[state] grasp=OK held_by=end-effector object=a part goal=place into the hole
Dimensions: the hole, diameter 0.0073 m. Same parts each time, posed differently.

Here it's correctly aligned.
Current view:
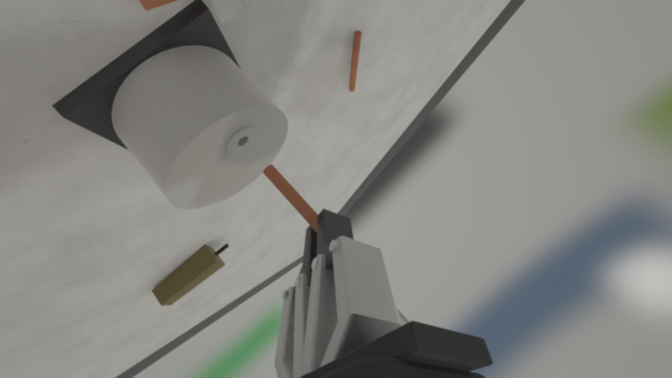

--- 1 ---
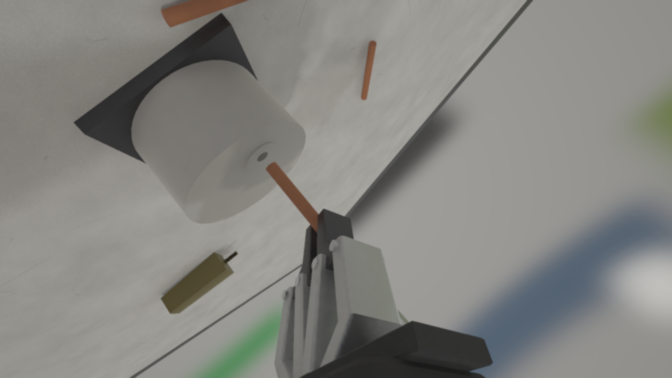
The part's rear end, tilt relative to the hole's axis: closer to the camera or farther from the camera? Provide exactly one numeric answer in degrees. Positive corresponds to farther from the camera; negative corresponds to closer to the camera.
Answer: 0
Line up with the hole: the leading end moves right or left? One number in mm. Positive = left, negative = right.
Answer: 0
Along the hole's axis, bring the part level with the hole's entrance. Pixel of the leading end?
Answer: [262, 156]
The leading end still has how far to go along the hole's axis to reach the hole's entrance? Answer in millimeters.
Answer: 7 mm

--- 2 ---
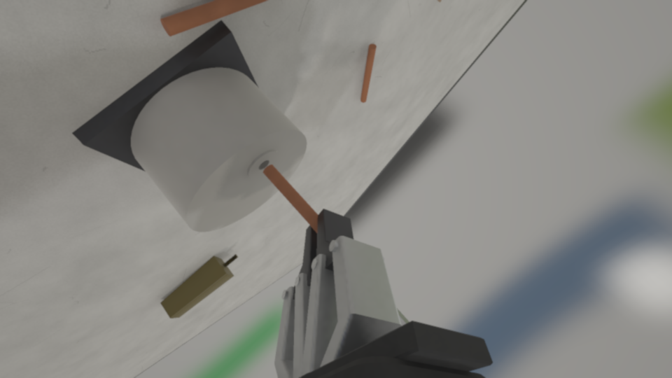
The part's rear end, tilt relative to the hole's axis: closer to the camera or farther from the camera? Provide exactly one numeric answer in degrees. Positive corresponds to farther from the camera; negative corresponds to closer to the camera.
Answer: 0
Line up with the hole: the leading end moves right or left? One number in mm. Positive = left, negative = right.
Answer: 0
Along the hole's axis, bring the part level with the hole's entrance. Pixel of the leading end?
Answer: [264, 164]
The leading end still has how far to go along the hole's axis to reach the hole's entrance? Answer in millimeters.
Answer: 3 mm

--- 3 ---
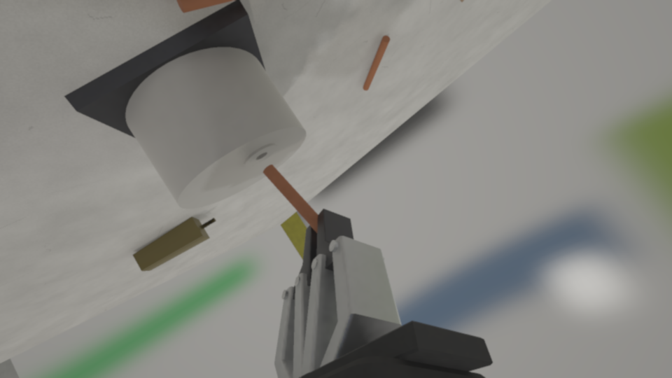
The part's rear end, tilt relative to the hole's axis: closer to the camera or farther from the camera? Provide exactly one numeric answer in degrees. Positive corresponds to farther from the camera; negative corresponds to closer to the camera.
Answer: -10
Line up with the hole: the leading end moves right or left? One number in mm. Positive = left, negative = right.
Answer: -1
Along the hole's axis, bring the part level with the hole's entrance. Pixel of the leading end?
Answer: [259, 156]
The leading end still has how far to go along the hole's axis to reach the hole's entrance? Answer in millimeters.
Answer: 8 mm

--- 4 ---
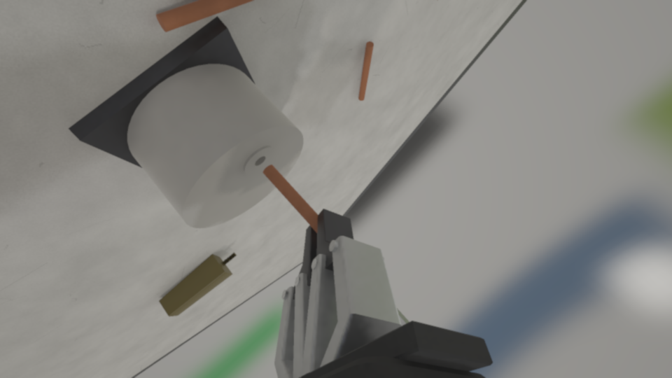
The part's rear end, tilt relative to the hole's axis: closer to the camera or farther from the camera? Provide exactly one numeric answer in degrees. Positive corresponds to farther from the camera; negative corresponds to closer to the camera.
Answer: 0
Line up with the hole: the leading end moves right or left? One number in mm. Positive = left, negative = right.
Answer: 0
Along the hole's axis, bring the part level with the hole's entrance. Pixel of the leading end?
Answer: [260, 160]
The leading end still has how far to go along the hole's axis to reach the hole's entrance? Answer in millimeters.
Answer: 6 mm

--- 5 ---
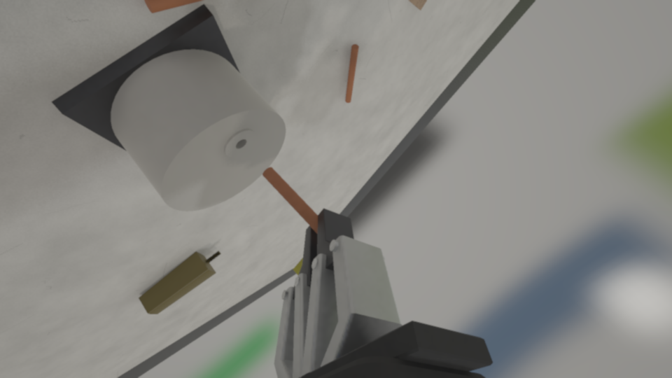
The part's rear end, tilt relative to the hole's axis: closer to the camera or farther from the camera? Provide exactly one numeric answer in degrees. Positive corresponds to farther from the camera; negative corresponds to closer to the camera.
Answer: -2
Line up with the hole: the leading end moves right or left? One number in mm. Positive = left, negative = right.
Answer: 1
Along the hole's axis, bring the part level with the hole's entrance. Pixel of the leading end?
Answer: [243, 143]
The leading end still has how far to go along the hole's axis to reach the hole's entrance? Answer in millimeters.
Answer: 23 mm
